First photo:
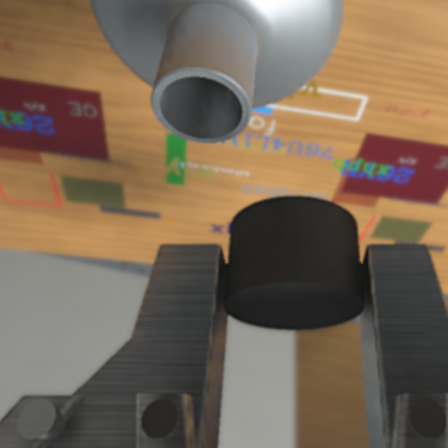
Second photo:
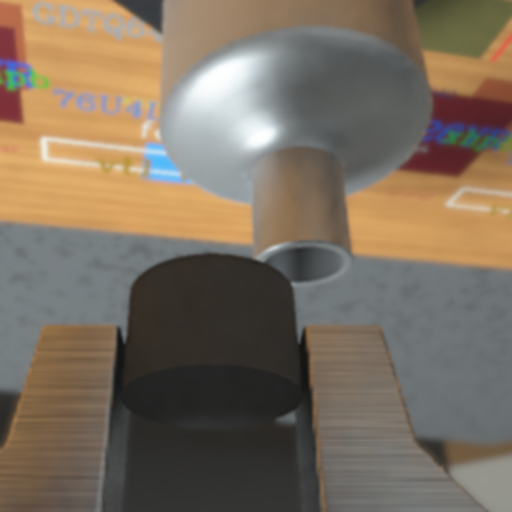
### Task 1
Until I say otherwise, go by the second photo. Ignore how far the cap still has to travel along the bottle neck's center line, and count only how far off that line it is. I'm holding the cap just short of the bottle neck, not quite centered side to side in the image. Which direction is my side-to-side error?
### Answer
Leftward.
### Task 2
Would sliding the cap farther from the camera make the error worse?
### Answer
No
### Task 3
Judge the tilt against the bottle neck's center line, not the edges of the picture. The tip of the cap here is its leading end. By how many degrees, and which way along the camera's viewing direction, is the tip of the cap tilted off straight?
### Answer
6° away from the camera
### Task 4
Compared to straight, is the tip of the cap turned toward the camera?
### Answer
No
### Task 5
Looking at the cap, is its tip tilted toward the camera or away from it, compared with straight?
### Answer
away
